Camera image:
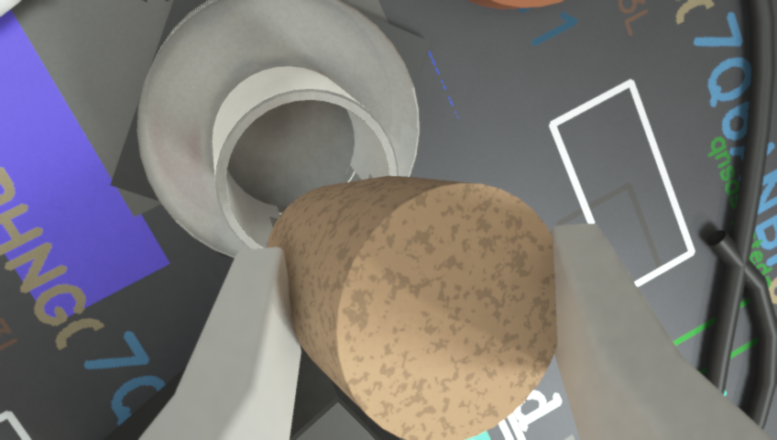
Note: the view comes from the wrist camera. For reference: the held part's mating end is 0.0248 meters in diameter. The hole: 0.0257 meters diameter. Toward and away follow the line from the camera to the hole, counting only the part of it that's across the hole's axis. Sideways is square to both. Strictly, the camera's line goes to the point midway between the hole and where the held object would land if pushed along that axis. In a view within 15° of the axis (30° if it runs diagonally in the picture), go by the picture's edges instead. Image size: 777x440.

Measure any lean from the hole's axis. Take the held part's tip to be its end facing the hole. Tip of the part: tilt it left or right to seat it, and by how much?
Right by 16°
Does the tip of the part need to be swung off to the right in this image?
Yes.
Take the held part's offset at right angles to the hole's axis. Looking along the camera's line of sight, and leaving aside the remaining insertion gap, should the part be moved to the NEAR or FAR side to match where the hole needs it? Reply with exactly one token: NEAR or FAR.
NEAR
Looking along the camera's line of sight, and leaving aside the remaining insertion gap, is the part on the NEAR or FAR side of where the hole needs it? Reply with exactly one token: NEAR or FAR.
FAR
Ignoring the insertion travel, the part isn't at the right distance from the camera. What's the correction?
Bring it closer to the camera.
